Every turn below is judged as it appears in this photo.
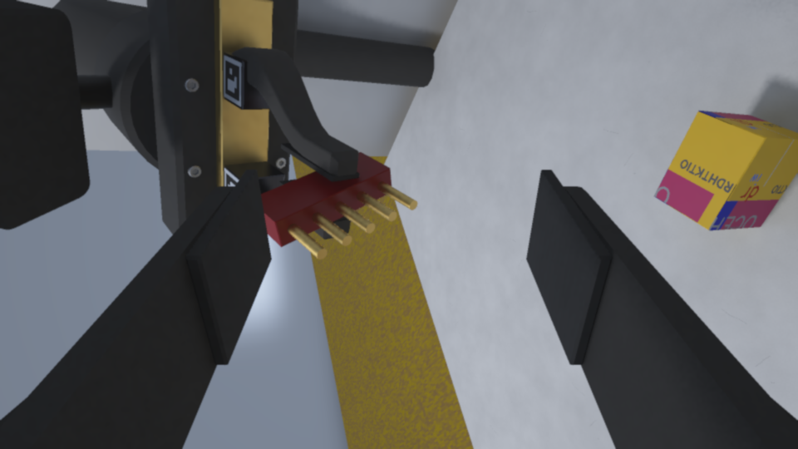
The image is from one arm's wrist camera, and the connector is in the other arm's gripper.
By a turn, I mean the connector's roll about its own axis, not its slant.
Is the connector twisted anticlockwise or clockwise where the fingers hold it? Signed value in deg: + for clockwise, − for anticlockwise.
-16.4

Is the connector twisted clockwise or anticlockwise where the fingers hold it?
Anticlockwise
